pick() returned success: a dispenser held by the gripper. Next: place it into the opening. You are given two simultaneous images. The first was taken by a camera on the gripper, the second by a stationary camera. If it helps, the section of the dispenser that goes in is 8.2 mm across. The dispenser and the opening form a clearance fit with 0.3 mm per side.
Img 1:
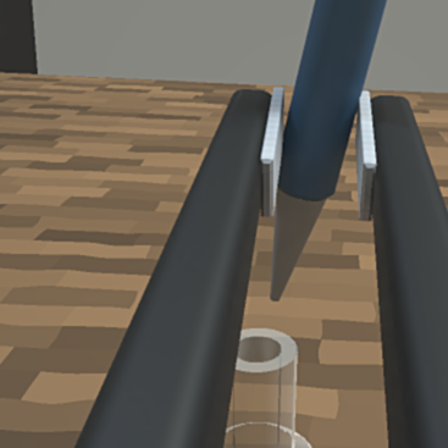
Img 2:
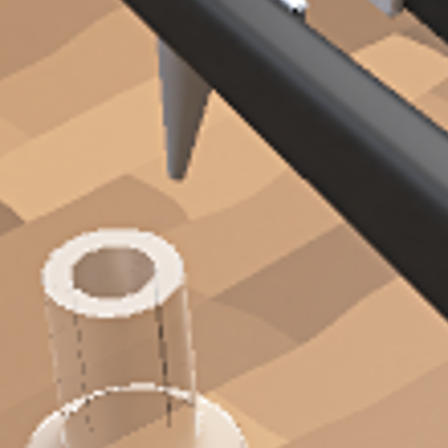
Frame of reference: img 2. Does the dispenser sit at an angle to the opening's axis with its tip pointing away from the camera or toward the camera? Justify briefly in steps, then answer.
Tip at (176, 176)
10 mm back along its center line: (185, 89)
If it were straight, that would be at (168, 95)
The difference has a component of 5.7 px away from the camera
At about 5.91 px/mm, that's 5.7 / 5.91 = 1.0 mm
Its back end leans asin(1.0 / 10) = 6° that way, so its tip points toward the camera
Answer: toward
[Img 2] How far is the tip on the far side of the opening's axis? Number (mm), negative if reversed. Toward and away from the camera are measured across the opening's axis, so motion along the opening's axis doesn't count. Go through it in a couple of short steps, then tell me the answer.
Img 2: tip at (176, 176), opening at (112, 272)
Img 1: tip at (274, 299), opening at (257, 349)
Let g be the gap along the axis, d the offset away from img 2's camera, and s the offset to the right in img 2
s ≈ 7.4 mm
In img 2 it looks 8.7 mm out along the axis: 0.79 g + 0.61 d - 0.01 s = 8.7
In img 1 it looks 2.7 mm across the axis (right is positive): 0.66 d + 0.76 s = 2.7
Solving: g = 14.5 mm, d = -4.4 mm
Answer: -4.4
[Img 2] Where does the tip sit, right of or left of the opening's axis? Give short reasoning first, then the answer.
Tip at (176, 176), opening at (112, 272)
Gap along the axis ≈ 14.6 mm
Pushed straight in, it lands at (188, 291)
Its miss has a component of 72.9 px right
Scale that way ≈ 9.86 px/mm
Offset = 72.9 / 9.86 = 7.4 mm
Answer: right
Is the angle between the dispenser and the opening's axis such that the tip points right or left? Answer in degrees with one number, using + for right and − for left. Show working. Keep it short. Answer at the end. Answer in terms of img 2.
Tip at (176, 176)
10 mm back along its center line: (185, 89)
If it were straight, that would be at (168, 95)
The difference has a component of 18.3 px right
At about 10.27 px/mm, that's 18.3 / 10.27 = 1.8 mm
Its back end leans asin(1.8 / 10) = 10° that way, so its tip points left
Answer: -10
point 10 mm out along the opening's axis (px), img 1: (258, 299)
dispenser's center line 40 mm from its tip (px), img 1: (333, 66)
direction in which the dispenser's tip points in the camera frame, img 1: [-0.24, 0.92, 0.31]
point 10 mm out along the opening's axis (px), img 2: (103, 194)
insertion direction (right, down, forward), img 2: [0.15, 0.83, 0.53]
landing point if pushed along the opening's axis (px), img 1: (272, 375)
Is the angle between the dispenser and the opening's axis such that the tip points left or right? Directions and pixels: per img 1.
left
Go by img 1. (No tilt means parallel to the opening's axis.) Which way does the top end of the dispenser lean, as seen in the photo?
Right
